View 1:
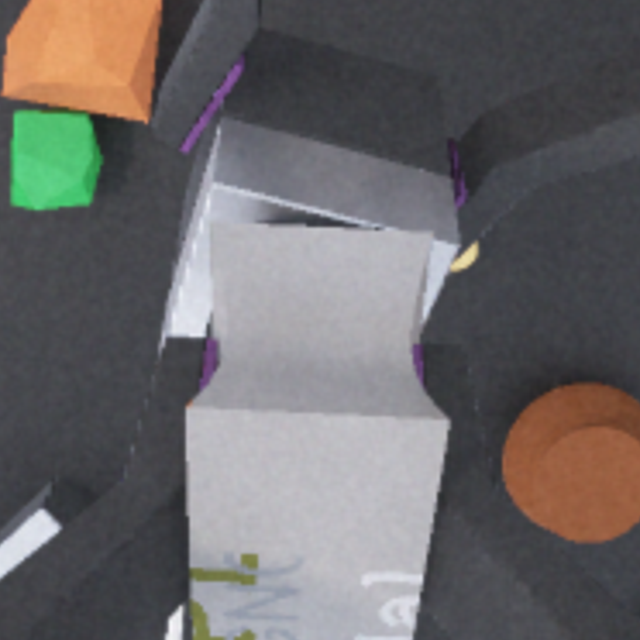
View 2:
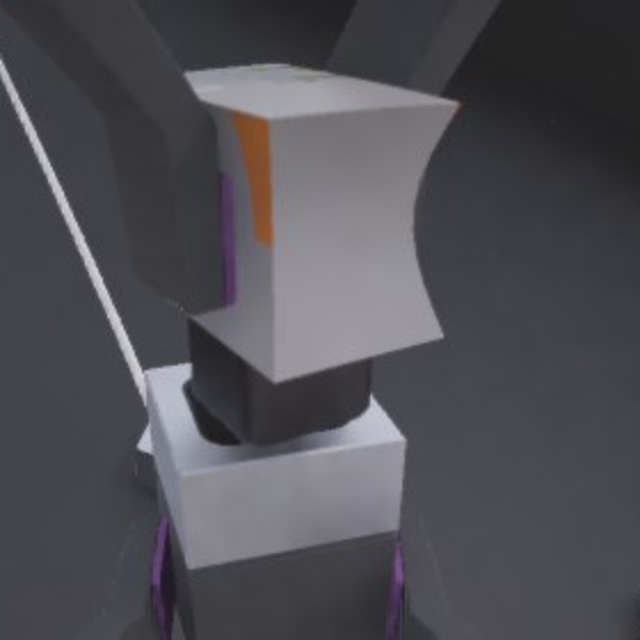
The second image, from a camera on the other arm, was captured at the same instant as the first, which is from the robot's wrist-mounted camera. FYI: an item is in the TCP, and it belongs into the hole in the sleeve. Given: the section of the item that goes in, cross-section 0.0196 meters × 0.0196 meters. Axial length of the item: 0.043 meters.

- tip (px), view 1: [315, 285]
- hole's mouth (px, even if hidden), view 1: [301, 312]
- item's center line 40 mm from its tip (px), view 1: [308, 533]
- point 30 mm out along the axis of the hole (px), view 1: [294, 484]
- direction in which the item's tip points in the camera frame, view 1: [0.04, -0.68, 0.73]
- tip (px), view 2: [279, 401]
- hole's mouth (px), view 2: [264, 399]
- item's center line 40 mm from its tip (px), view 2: [274, 109]
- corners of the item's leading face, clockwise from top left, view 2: [189, 392], [302, 360], [374, 413], [252, 452]
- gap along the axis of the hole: 3.4 mm
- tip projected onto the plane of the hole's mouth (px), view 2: [280, 423]
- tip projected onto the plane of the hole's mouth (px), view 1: [316, 268]
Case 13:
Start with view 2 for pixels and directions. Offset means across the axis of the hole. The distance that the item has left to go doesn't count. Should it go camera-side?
No.
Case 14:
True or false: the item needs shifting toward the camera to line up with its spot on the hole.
False
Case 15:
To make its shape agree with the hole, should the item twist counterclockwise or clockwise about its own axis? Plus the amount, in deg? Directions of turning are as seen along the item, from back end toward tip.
clockwise, 14 deg
